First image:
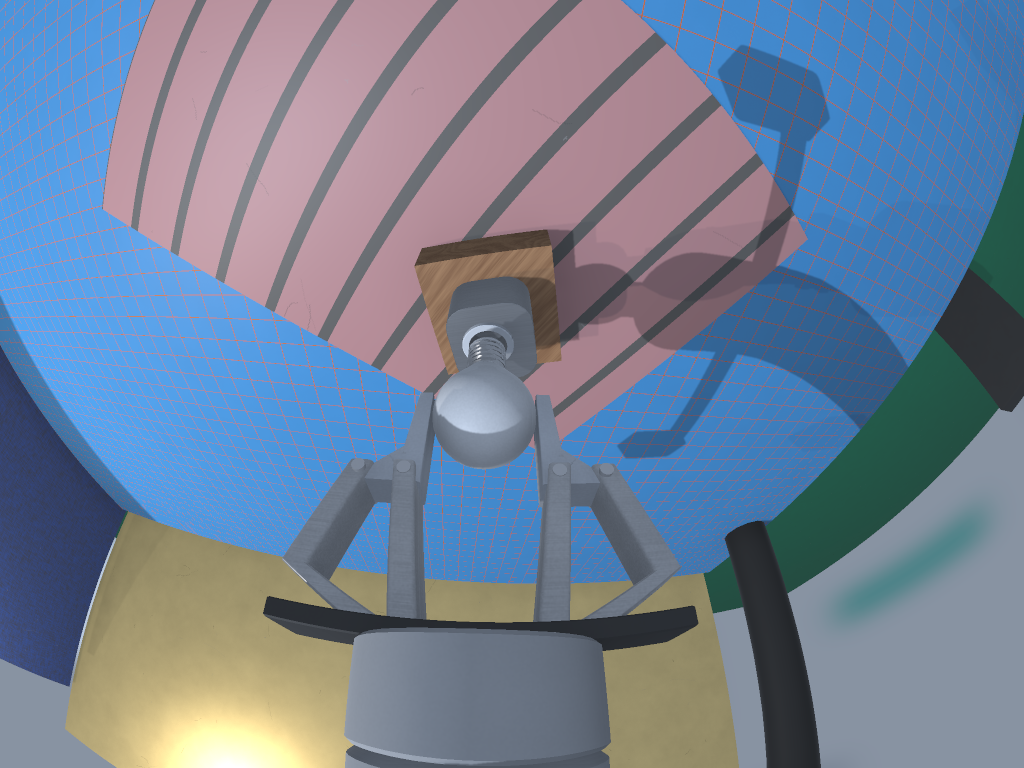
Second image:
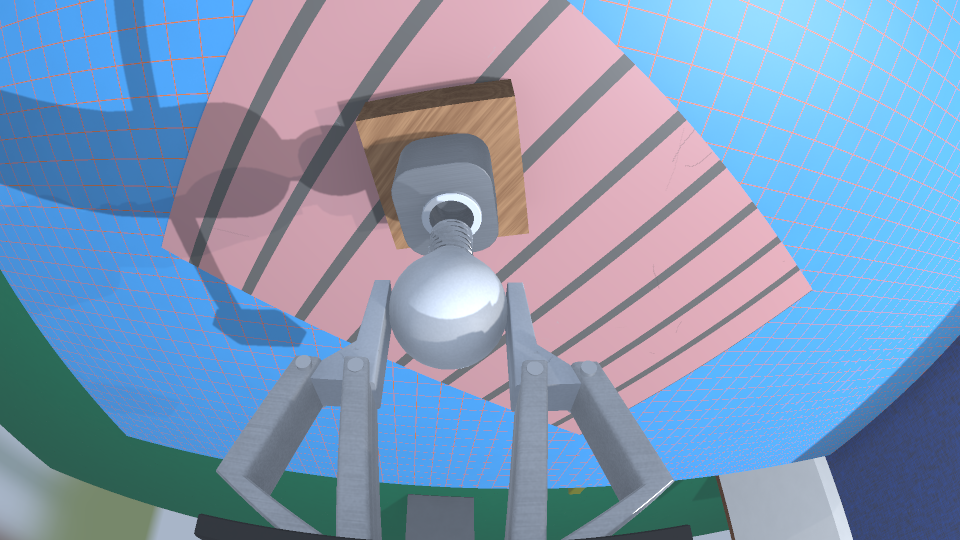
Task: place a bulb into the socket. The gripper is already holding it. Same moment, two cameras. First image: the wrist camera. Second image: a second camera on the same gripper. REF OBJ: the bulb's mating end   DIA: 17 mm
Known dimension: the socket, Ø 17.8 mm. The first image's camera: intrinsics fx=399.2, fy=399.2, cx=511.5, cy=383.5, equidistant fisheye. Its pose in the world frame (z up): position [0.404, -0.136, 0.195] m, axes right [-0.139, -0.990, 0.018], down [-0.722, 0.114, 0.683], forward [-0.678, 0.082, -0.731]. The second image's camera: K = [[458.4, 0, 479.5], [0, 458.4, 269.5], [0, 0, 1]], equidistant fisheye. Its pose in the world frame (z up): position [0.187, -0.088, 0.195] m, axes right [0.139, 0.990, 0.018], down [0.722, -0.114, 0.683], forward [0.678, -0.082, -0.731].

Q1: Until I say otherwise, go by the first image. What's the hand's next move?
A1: Shift the bulb 3 mm further from the camera. Then guide it straight in.
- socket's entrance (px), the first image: (488,346)
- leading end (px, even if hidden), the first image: (487,351)
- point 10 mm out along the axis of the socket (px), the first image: (487,360)
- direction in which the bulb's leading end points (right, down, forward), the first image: [-0.02, -0.69, 0.73]
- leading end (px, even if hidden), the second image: (451,235)
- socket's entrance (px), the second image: (451,219)
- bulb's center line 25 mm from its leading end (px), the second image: (449,279)
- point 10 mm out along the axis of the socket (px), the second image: (450,234)
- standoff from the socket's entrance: 7 mm
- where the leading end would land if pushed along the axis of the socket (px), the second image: (452,224)
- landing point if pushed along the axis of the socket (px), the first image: (487,341)
